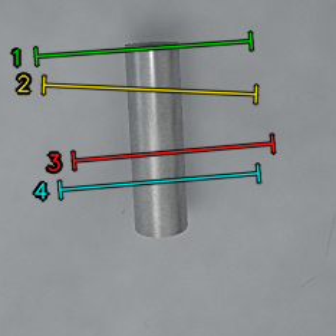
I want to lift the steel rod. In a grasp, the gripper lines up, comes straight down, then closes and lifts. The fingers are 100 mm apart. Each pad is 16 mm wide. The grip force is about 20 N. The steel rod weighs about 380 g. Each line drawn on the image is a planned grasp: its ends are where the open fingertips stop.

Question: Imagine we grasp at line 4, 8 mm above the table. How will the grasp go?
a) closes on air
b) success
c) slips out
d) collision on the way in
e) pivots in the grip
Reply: b
